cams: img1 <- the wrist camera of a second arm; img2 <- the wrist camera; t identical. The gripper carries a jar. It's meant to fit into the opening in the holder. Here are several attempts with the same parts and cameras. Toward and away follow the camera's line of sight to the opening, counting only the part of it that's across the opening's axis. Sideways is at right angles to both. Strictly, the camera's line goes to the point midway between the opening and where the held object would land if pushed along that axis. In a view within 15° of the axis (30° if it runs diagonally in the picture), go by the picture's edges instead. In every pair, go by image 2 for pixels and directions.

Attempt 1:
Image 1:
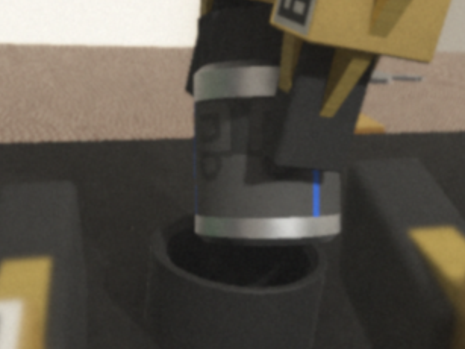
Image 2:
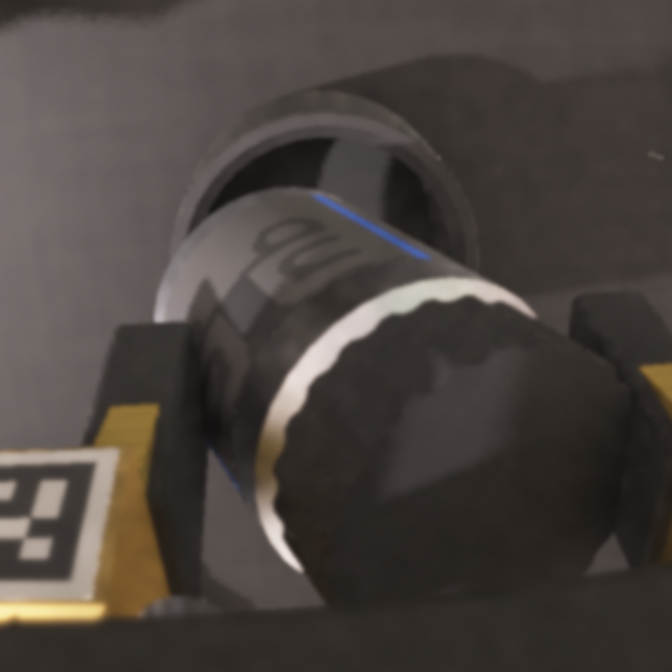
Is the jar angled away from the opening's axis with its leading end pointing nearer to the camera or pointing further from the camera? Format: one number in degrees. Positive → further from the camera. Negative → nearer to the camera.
-2
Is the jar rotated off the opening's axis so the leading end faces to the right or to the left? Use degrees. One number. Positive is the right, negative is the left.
-21
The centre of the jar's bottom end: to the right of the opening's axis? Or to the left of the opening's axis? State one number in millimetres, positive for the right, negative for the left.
-7.8
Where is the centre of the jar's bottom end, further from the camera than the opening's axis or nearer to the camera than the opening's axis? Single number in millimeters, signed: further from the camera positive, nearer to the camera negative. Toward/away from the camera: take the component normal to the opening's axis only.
3.5
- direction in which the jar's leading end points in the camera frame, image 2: [-0.46, -0.34, 0.82]

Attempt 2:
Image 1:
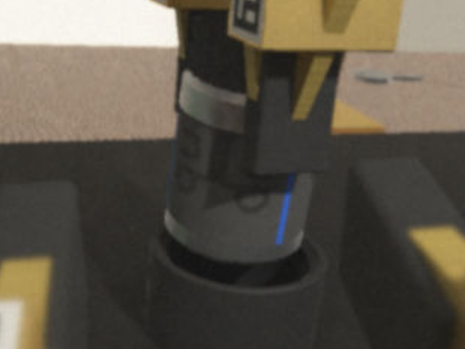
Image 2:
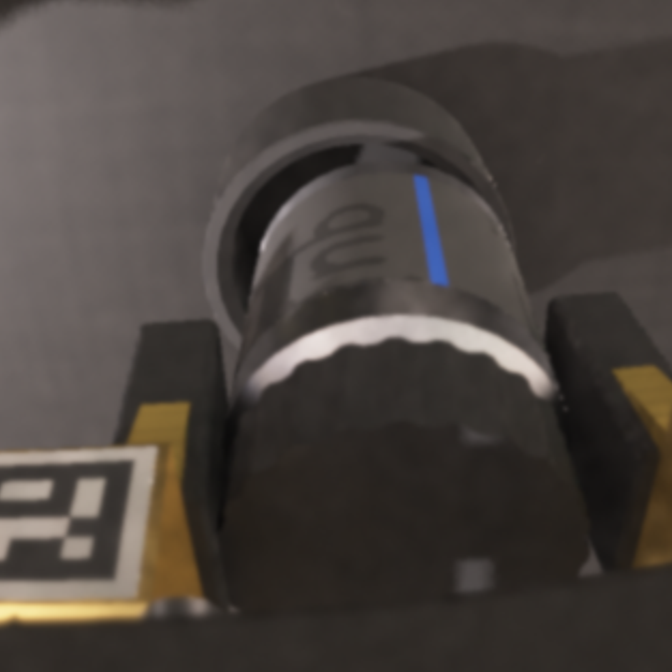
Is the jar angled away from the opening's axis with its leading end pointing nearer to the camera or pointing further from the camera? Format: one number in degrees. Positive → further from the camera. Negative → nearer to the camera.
0
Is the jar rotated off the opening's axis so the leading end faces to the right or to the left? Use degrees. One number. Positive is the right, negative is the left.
3
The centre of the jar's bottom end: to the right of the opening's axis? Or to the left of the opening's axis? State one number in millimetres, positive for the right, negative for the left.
3.5
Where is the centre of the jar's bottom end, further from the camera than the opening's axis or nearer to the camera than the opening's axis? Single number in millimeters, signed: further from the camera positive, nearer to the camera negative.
-0.4
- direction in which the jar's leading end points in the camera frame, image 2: [-0.02, -0.51, 0.86]

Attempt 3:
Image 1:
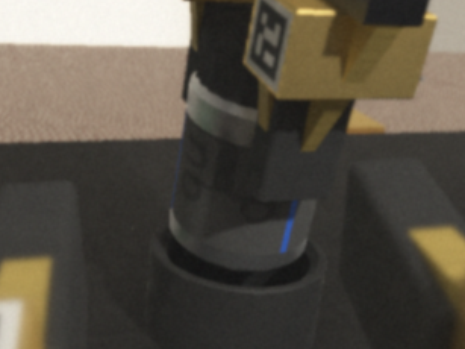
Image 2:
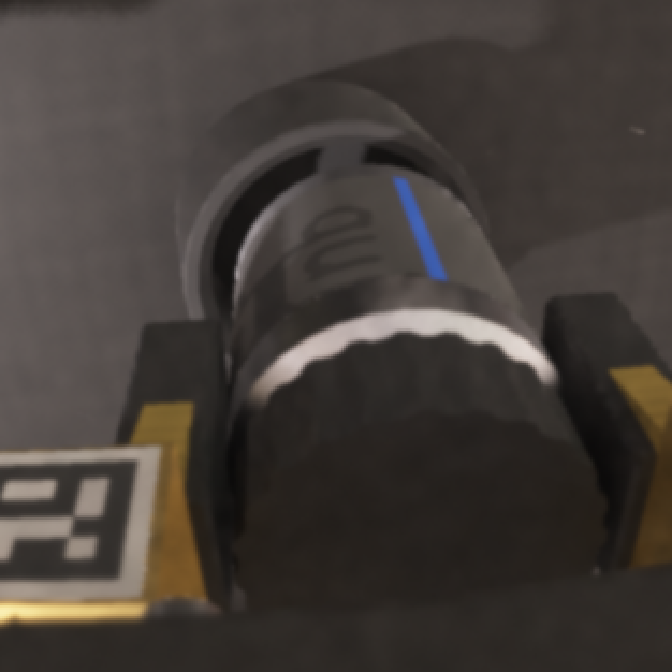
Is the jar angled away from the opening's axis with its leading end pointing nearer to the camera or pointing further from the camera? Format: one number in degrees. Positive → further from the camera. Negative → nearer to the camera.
3
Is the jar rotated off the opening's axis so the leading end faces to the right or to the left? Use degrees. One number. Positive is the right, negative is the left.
8
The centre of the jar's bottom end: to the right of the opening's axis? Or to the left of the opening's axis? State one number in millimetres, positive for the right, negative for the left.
2.2
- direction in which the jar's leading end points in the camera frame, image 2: [-0.11, -0.49, 0.86]

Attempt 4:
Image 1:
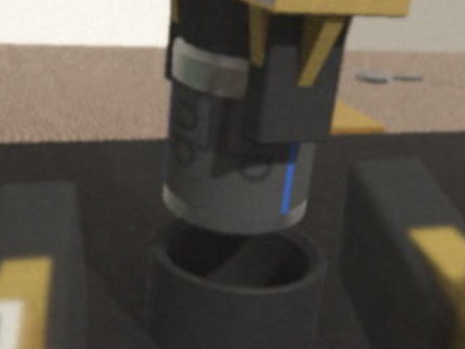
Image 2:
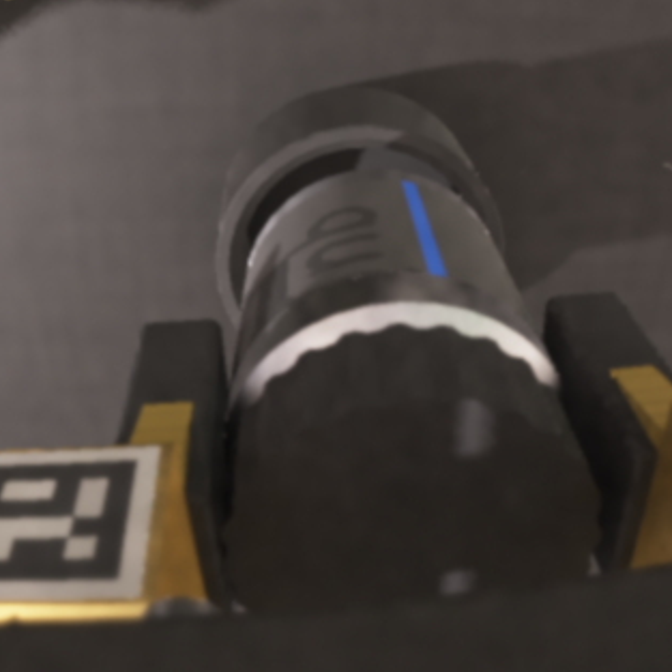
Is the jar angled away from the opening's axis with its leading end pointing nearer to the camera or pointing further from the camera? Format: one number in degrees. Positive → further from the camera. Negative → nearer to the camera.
2
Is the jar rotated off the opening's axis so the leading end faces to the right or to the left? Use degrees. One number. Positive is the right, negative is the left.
2
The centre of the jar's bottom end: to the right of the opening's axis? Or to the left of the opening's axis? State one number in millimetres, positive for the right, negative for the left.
0.9
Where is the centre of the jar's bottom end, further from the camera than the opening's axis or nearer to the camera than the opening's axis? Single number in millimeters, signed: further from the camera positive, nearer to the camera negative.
-2.8
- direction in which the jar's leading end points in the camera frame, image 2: [-0.07, -0.46, 0.88]

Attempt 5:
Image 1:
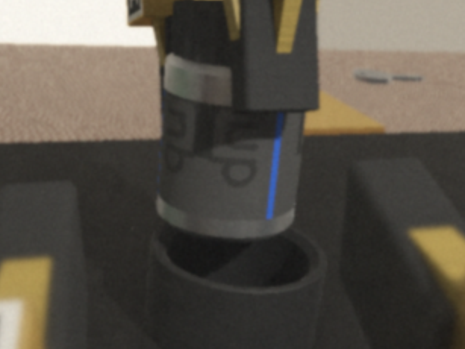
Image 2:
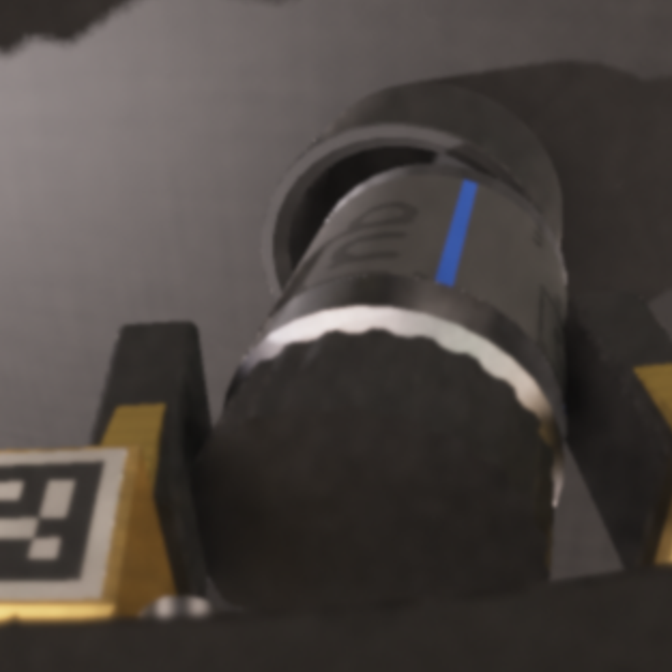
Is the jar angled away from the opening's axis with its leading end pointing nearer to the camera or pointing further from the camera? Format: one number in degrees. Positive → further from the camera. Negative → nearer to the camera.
1
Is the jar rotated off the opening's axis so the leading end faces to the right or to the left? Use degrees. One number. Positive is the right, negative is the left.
-3
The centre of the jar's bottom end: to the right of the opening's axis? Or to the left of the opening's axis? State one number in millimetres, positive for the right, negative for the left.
5.5
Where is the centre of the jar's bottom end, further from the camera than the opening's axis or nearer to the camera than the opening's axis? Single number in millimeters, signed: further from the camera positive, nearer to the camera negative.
-4.2
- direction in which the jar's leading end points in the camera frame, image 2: [0.19, -0.49, 0.85]
